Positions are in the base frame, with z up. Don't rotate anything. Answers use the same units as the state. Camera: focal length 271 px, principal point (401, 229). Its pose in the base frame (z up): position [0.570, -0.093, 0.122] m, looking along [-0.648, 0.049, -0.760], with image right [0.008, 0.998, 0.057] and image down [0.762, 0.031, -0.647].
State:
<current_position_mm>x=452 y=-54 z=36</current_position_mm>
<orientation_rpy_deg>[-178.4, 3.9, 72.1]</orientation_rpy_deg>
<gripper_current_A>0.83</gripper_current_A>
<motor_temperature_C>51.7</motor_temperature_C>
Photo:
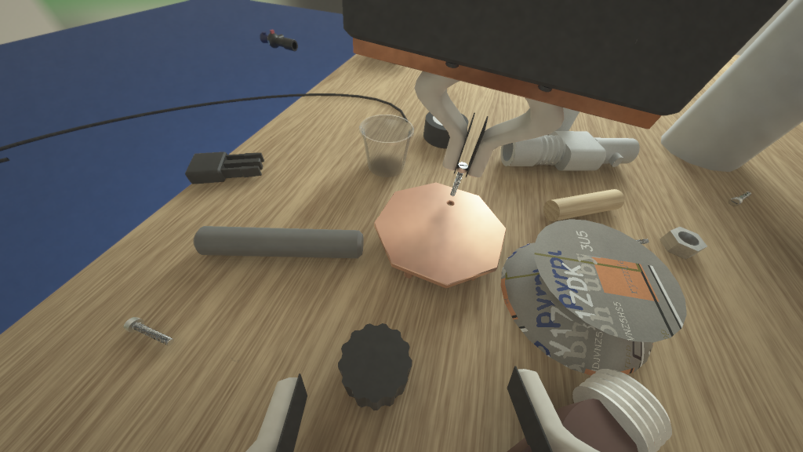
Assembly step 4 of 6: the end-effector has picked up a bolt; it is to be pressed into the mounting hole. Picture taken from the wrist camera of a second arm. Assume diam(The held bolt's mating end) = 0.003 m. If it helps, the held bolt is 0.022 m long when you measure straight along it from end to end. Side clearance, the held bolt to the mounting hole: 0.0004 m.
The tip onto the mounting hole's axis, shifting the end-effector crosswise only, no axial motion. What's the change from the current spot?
x=3 y=-1 z=0
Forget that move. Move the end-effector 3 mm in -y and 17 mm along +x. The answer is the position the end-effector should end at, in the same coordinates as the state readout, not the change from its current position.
x=469 y=-57 z=36
